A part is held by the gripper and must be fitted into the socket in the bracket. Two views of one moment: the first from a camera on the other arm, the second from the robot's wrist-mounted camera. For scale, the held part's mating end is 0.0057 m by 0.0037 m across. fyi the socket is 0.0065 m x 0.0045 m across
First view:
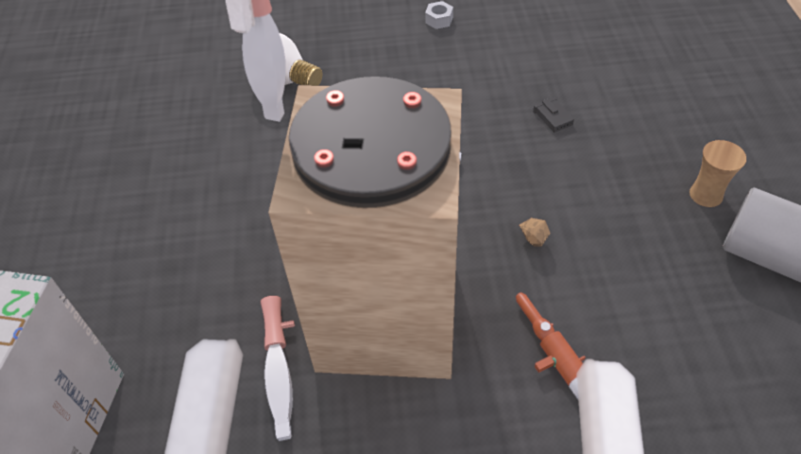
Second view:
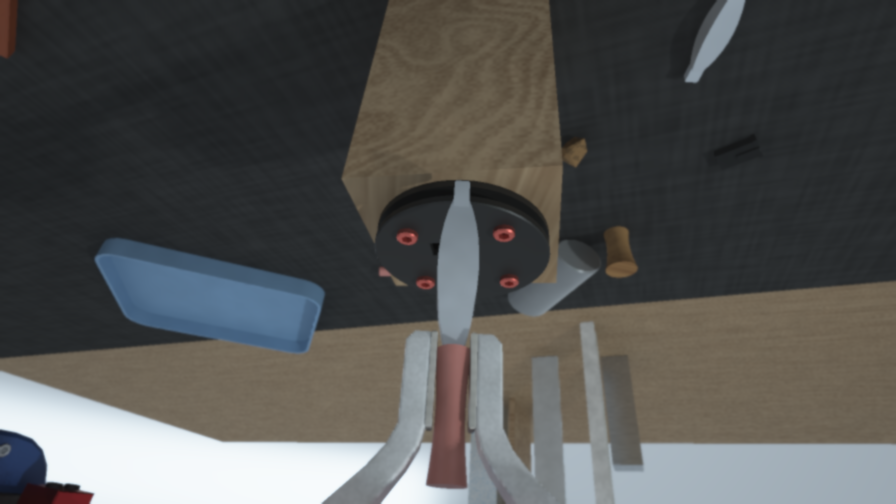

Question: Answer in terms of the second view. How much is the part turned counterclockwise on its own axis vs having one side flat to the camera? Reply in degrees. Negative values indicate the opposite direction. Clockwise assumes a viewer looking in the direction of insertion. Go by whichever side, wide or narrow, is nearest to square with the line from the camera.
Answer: -1
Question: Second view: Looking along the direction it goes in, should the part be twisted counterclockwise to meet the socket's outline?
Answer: Yes.
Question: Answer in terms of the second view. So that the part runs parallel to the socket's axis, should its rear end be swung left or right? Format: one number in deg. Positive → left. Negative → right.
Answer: 1
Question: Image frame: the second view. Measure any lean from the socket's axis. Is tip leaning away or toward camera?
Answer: toward
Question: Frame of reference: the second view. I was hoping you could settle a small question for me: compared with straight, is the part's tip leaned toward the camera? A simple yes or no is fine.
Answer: Yes
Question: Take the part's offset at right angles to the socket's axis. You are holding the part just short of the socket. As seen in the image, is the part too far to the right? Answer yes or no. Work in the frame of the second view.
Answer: Yes
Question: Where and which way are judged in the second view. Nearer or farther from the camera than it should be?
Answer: nearer
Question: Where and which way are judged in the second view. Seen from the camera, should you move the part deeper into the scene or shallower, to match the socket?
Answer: Deeper
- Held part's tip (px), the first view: (274, 117)
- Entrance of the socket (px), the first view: (352, 143)
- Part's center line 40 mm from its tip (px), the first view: (257, 18)
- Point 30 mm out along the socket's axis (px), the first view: (343, 72)
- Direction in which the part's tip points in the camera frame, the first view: [-0.01, 0.62, 0.79]
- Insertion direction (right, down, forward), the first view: [0.04, 0.61, 0.79]
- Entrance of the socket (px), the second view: (438, 249)
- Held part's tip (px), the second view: (462, 186)
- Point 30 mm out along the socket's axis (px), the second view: (429, 341)
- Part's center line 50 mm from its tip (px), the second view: (451, 385)
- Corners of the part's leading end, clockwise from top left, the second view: (456, 180), (468, 181), (467, 193), (455, 192)
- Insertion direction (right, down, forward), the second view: [0.07, -0.83, 0.55]
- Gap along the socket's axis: 0.2 mm
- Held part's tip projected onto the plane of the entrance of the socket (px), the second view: (462, 186)
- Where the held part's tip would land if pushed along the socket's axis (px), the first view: (274, 117)
